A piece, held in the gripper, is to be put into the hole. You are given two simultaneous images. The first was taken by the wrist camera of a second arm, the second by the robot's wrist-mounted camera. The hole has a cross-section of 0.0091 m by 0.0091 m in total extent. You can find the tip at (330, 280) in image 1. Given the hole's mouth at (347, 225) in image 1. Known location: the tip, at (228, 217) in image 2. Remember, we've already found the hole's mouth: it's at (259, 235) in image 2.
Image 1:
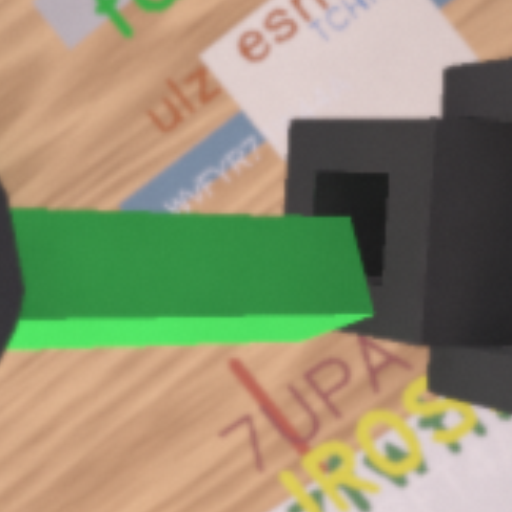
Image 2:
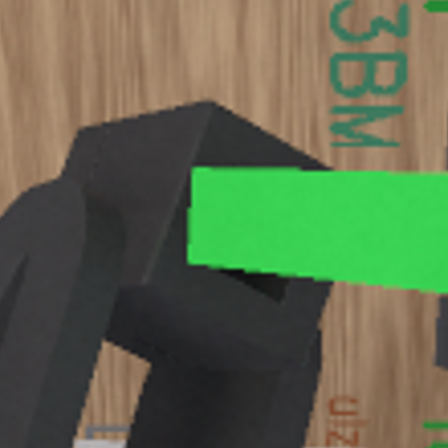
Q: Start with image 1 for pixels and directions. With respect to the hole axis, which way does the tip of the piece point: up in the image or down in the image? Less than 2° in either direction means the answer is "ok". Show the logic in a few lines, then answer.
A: Tip at (330, 280)
20 mm back along its center line: (141, 280)
If it were straight, that would be at (123, 277)
The difference has a component of 2.1 px down in the image
At about 13.0 px/mm, that's 2.1 / 13.0 = 0.2 mm
Its rear end leans asin(0.2 / 20) = 1° that way, so its tip points up in the image
Answer: ok

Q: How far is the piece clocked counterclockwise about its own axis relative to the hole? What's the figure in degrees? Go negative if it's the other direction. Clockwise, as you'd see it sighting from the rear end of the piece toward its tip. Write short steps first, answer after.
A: Across its tip, its midline runs from (321, 240) to (340, 321)
Matched to the hole, that would run from (333, 238) to (328, 322)
So it's rolled about 23° counterclockwise
Answer: 23

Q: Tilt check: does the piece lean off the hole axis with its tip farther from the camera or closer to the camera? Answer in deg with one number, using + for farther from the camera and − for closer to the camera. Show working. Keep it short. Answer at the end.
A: If it were straight, the piece would be seen about 51° from end-on
It's seen about 44° from end-on
Its rear end leans 51 - 44 = 7° closer to the camera, so its tip points farther from the camera
Answer: 7

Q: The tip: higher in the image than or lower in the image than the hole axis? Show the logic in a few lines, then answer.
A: Tip at (330, 280), hole at (347, 225)
Gap along the axis ≈ 1.8 mm
Pushed straight in, it lands at (348, 280)
Its miss has a component of 55.1 px down in the image
Scale that way ≈ 11.9 px/mm
Offset = 55.1 / 11.9 = 4.6 mm
Answer: lower
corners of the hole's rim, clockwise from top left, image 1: (315, 170), (388, 173), (381, 284), (309, 274)
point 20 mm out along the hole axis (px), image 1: (143, 218)
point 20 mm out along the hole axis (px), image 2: (408, 220)
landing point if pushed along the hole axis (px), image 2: (216, 218)
